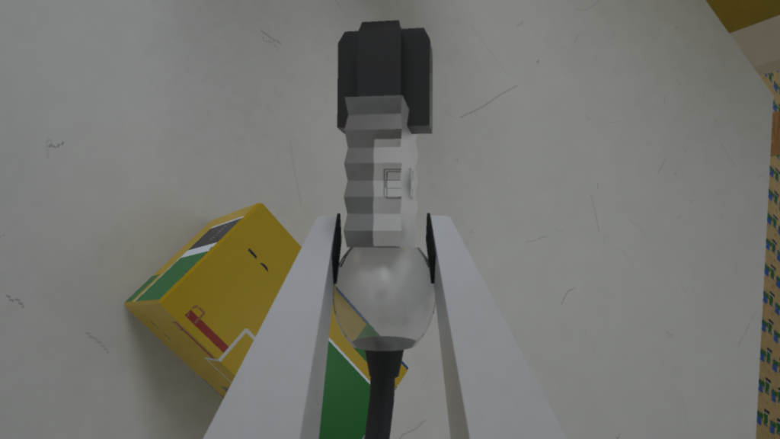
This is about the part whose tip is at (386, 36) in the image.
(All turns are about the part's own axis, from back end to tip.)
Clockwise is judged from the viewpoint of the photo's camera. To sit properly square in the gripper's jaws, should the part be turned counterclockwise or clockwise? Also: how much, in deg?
clockwise, 9 deg
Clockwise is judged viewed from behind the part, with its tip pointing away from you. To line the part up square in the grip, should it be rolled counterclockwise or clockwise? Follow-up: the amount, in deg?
clockwise, 9 deg
